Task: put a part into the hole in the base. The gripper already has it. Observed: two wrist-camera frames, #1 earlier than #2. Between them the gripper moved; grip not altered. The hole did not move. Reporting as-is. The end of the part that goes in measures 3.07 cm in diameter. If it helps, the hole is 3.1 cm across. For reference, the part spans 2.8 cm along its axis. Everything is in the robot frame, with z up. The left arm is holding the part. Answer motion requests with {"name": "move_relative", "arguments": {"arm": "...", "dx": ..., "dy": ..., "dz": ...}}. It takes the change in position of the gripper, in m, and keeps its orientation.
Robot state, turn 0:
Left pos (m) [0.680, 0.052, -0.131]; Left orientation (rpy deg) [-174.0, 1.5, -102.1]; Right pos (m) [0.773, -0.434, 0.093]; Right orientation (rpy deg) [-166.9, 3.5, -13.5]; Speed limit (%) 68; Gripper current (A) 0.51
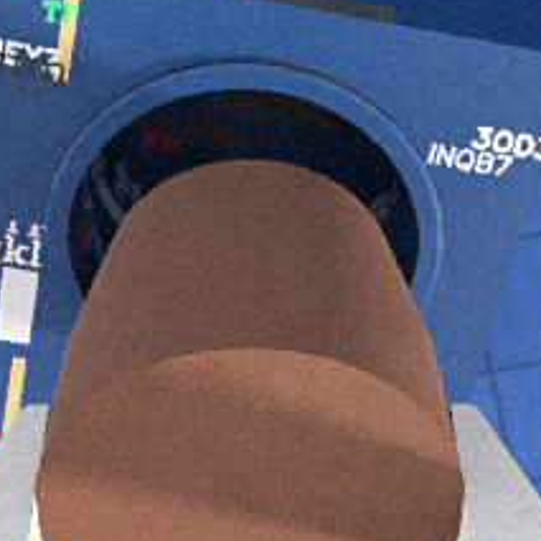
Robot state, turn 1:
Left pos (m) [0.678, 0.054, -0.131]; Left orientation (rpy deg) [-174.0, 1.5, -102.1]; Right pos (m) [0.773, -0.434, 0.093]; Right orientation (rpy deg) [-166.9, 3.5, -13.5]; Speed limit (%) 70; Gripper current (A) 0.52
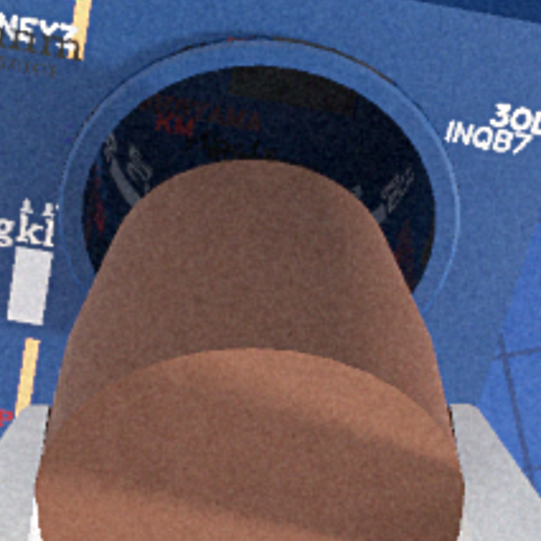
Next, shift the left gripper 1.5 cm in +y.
{"name": "move_relative", "arguments": {"arm": "left", "dx": 0.000, "dy": 0.015, "dz": 0.000}}
